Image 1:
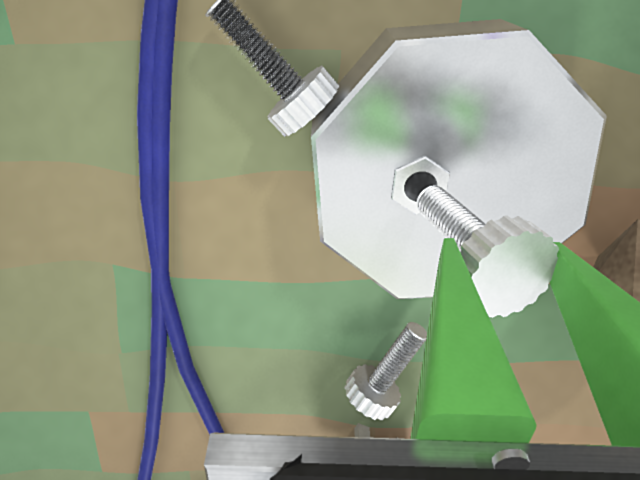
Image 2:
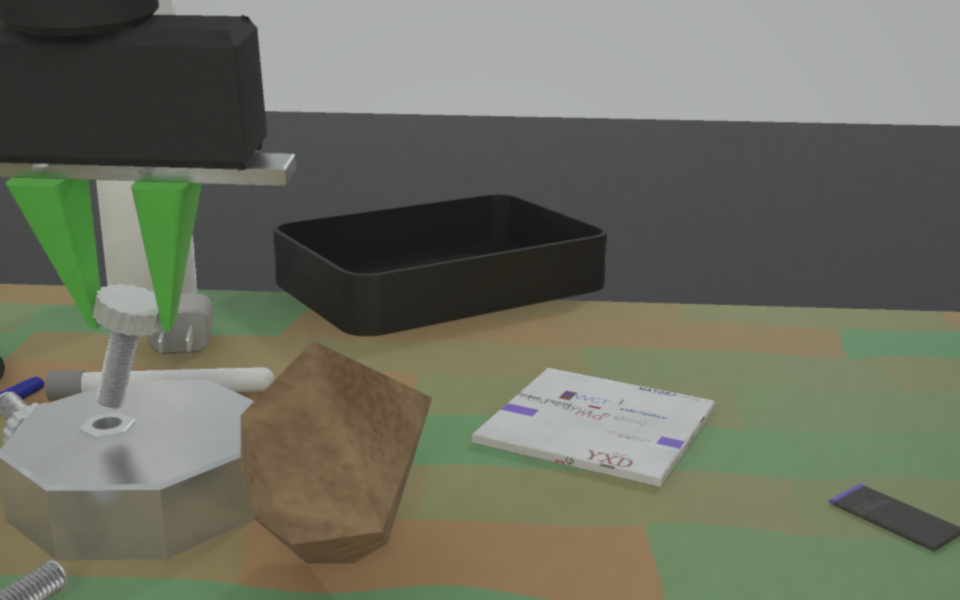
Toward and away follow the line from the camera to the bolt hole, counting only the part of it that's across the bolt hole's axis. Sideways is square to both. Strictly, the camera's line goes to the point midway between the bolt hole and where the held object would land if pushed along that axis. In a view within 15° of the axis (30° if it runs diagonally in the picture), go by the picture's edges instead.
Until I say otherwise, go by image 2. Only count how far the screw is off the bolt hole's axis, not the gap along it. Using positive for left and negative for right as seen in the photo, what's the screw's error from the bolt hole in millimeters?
-1.4 mm
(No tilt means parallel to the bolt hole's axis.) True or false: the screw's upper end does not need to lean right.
true
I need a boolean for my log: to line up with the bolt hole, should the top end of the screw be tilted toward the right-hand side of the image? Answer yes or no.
no
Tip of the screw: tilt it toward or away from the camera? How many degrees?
Toward, 8°
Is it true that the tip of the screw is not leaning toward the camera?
Yes
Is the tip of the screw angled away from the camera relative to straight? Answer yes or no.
yes
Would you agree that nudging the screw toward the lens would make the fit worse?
Yes
